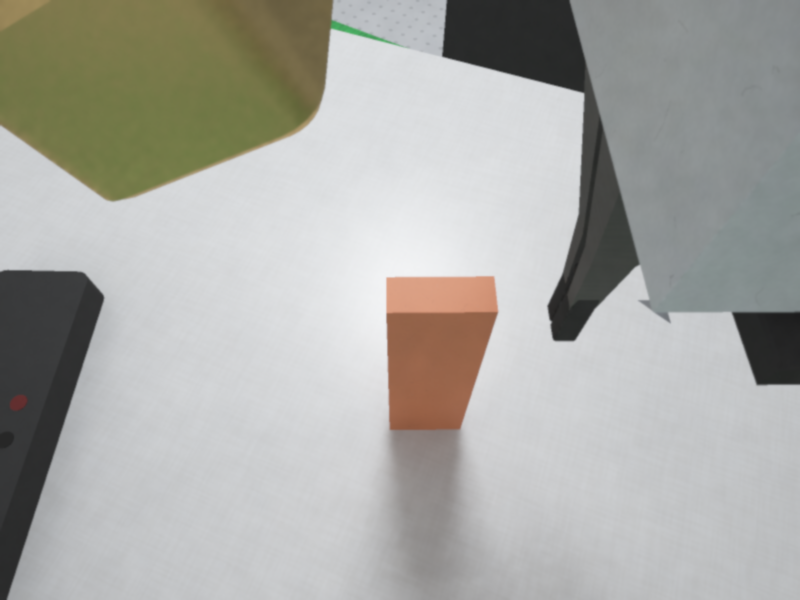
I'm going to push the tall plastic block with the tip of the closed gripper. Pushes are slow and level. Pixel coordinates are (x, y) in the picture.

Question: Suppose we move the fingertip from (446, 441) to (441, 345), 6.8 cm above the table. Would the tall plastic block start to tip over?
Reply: Yes
